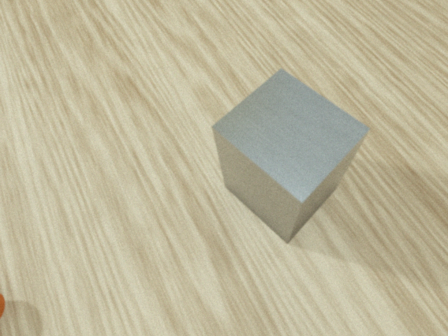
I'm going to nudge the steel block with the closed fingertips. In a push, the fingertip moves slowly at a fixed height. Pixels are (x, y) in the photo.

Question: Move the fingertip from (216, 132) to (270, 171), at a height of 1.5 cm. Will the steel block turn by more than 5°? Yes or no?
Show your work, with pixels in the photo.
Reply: In the photo, it goes mostly right.
The center of mass is at (284, 163). Projected to the push's height, it's at (282, 178).
The push's line passes through the center of mass.
Pushing right, through the center of mass, slides it with almost no turn.
Answer: No
